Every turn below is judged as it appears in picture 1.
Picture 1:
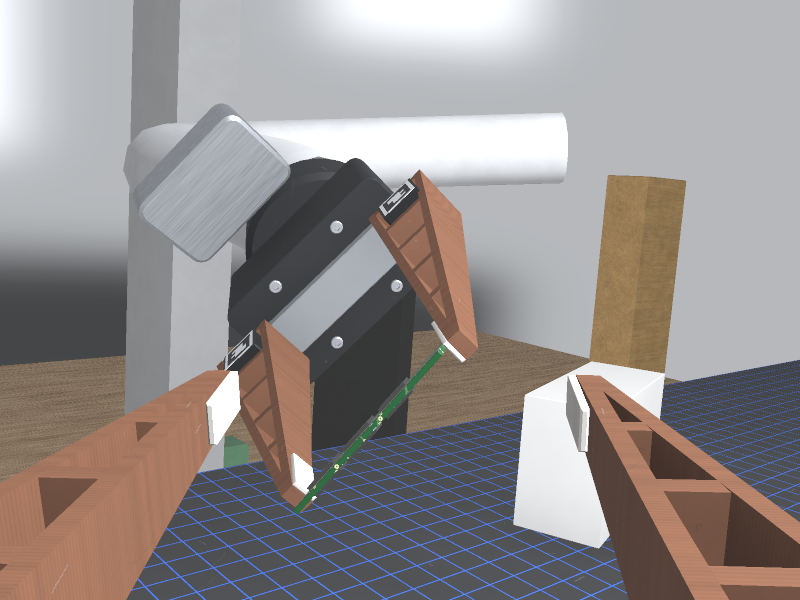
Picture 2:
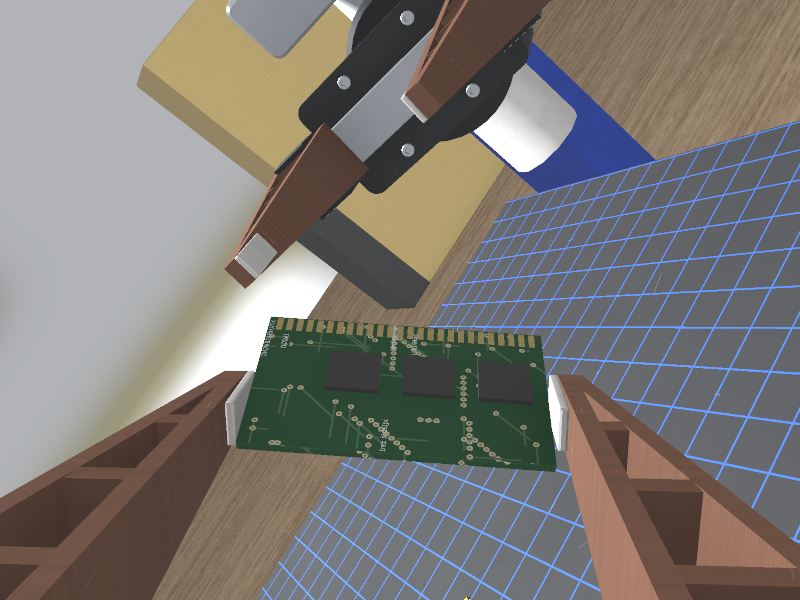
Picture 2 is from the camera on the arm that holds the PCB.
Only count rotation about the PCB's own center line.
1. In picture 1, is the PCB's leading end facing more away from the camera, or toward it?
Toward

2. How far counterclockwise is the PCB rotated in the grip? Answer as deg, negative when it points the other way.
5
